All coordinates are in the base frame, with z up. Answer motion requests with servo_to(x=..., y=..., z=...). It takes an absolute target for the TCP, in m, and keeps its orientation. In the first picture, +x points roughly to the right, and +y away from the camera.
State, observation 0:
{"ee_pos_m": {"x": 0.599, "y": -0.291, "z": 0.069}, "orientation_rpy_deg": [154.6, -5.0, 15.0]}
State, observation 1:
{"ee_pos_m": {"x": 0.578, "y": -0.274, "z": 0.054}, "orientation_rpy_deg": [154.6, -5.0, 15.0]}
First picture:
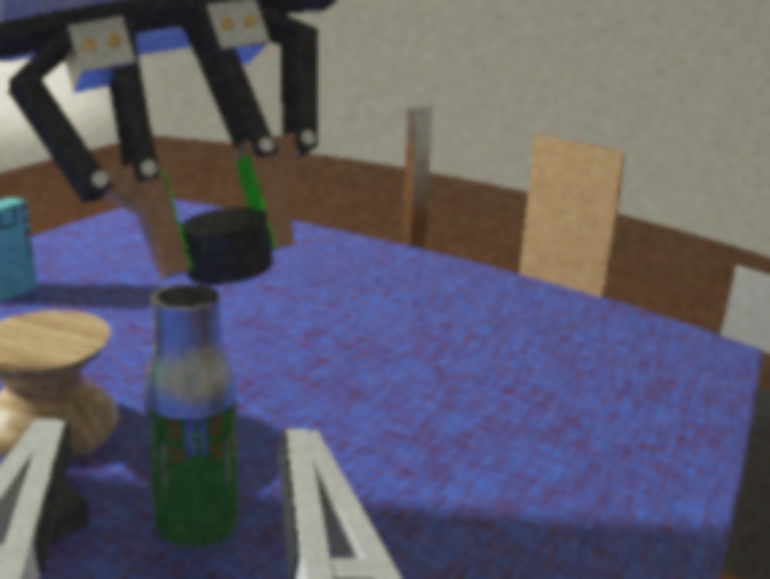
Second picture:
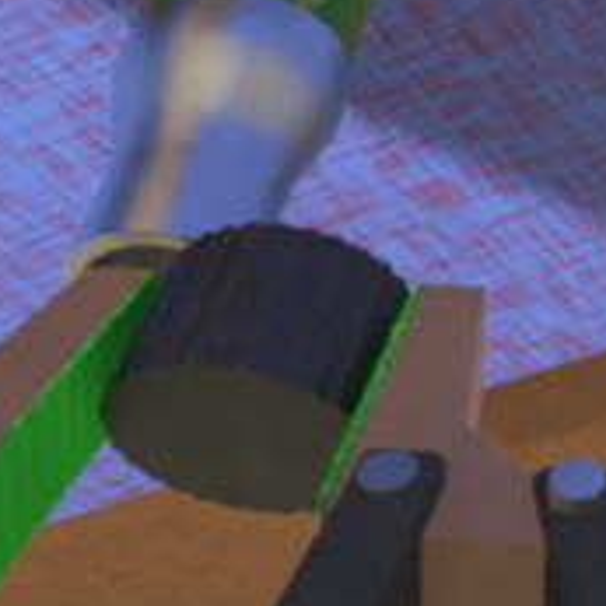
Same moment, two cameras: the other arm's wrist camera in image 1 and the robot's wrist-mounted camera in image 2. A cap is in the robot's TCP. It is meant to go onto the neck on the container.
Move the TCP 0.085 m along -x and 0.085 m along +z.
servo_to(x=0.493, y=-0.274, z=0.139)
